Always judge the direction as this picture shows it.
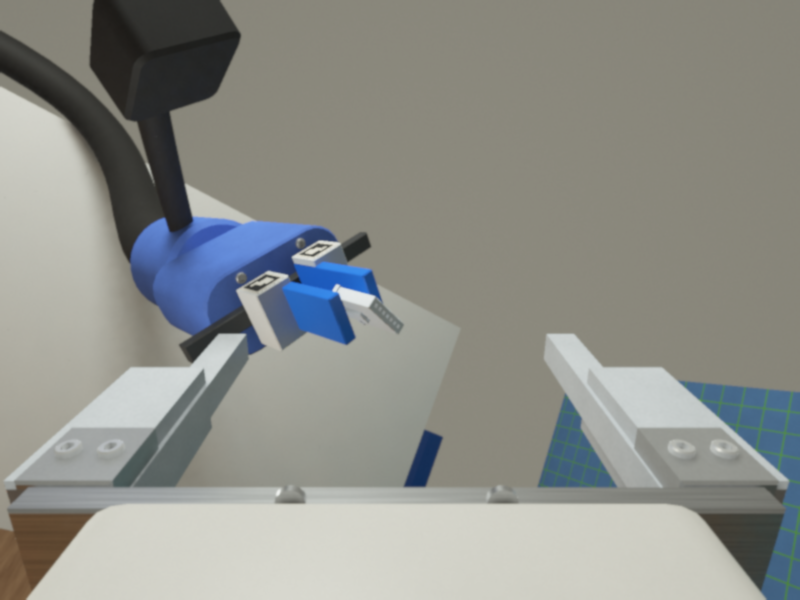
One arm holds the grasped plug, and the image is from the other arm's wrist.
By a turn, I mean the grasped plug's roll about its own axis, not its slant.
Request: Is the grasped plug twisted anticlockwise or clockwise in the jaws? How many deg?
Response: Anticlockwise, 26 deg
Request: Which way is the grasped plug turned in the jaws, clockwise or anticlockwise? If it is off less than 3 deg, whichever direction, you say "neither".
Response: Anticlockwise
